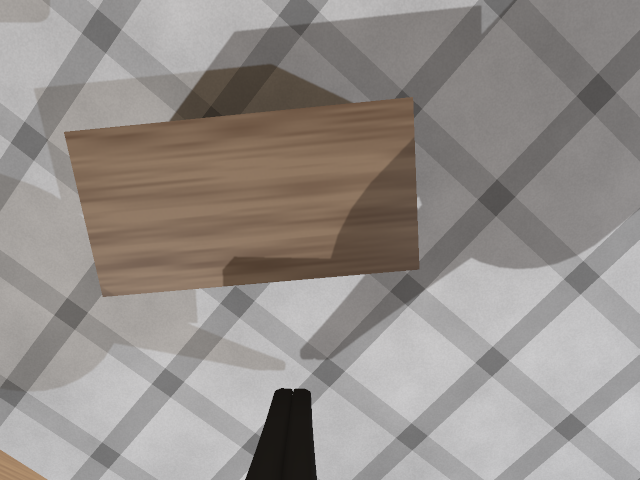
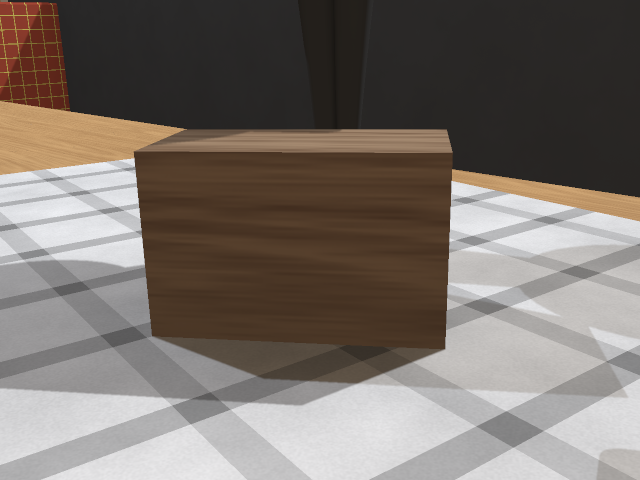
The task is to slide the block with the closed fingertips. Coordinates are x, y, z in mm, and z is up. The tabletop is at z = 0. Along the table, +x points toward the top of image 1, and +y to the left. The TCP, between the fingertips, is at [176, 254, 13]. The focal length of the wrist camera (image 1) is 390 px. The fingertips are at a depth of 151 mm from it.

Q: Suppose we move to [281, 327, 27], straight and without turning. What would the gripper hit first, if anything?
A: The block

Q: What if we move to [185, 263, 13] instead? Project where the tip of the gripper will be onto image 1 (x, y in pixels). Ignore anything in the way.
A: [268, 371]
